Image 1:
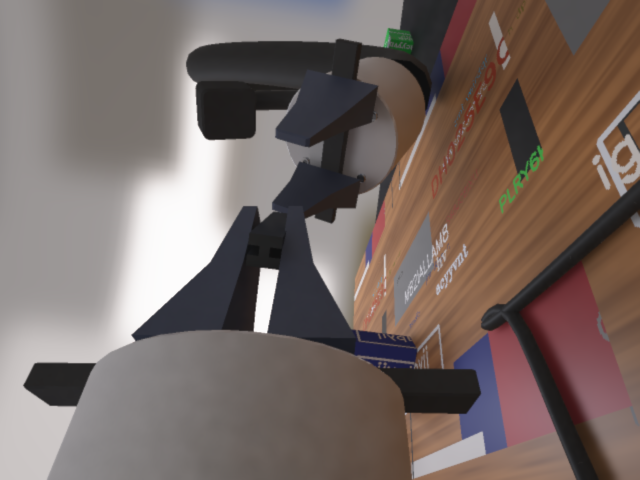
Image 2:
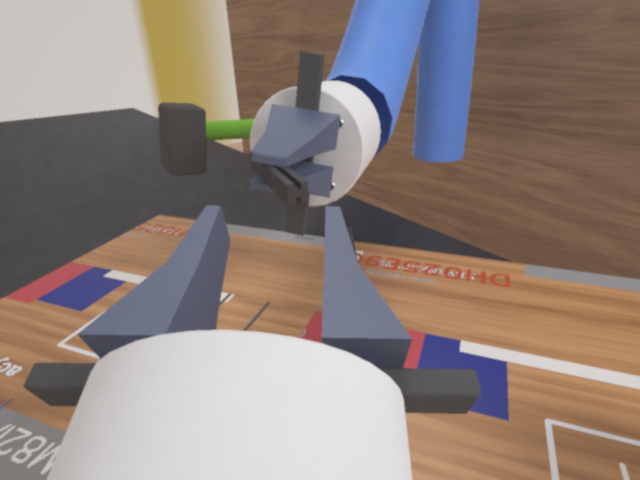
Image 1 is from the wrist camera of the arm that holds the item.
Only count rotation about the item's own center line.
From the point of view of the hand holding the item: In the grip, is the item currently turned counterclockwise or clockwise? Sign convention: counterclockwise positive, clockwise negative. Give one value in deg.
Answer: -8
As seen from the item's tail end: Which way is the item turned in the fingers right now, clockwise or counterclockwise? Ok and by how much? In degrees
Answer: 8 degrees clockwise
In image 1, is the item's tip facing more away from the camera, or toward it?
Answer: away
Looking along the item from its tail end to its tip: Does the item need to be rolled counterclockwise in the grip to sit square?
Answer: yes
